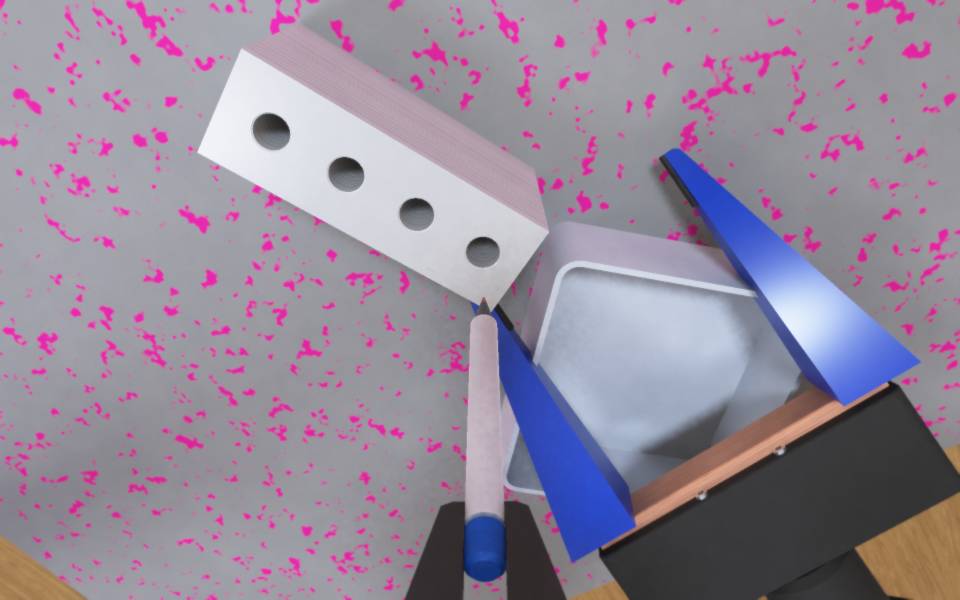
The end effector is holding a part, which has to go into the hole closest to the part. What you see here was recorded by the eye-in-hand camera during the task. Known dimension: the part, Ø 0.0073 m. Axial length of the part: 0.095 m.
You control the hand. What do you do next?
It's lined up and straight, so push it straight in.
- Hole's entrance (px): (483, 253)
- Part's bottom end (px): (483, 298)
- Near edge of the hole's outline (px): (482, 237)
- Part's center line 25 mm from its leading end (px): (483, 343)
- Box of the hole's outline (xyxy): [466, 237, 499, 268]
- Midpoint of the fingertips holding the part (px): (484, 508)
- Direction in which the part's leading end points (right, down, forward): [0.00, -0.48, 0.88]
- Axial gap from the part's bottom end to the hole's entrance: 30 mm
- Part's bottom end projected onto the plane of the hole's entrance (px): (483, 255)
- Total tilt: 0 deg
